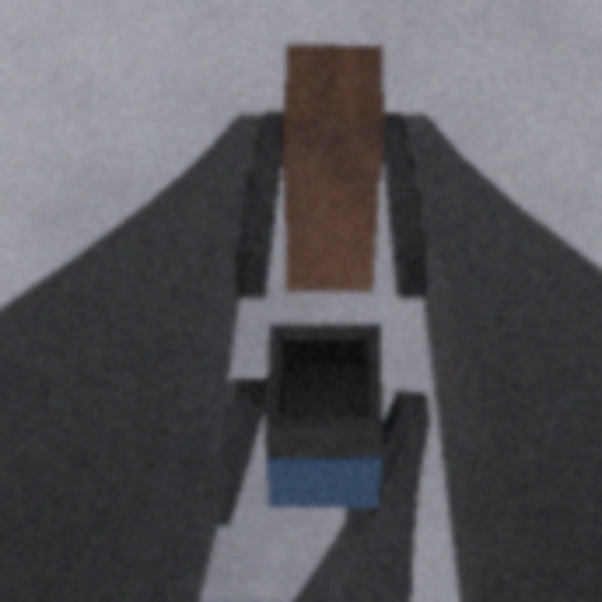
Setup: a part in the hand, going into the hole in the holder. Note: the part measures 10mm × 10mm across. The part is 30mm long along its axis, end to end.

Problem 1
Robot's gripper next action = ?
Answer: It's lined up and straight, so guide it straight in.

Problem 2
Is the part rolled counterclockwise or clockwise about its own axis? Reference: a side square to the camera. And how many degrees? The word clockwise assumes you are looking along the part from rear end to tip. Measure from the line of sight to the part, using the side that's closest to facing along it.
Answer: 1° counterclockwise

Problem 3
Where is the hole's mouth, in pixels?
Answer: (324, 373)

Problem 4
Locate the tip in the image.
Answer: (329, 255)

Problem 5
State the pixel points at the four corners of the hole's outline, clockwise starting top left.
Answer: (284, 336), (365, 336), (366, 412), (281, 412)

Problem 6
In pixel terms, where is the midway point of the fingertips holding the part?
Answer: (333, 128)

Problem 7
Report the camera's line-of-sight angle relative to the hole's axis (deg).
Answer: 30

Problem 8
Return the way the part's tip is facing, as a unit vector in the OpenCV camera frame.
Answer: [-0.05, 0.73, 0.68]

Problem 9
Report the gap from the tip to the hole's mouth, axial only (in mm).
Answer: 27

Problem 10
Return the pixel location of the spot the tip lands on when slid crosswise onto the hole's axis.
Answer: (325, 255)

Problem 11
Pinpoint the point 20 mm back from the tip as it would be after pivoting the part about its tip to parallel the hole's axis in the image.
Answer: (331, 145)
